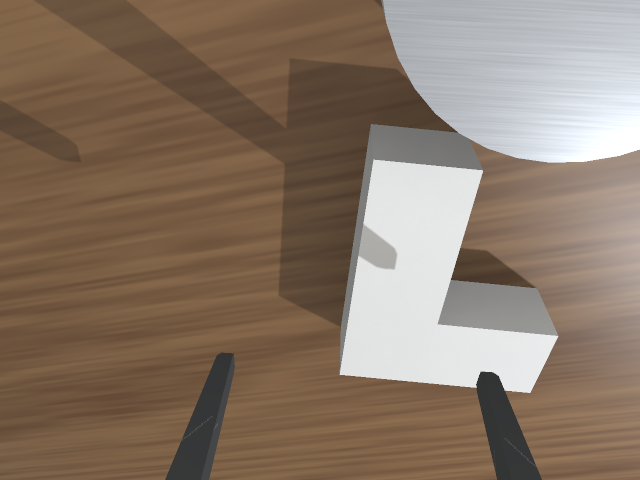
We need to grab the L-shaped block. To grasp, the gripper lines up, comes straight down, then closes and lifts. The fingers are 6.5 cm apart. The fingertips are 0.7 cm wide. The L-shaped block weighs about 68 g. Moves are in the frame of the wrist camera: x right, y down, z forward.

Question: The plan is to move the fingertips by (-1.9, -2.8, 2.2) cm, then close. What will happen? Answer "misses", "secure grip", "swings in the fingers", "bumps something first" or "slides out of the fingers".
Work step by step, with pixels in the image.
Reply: Open fingertips: (184, 252) and (394, 267)
Their height above the table: 1.5 cm
Way in: a finger hits the L-shaped block at (409, 277).
Answer: bumps something first
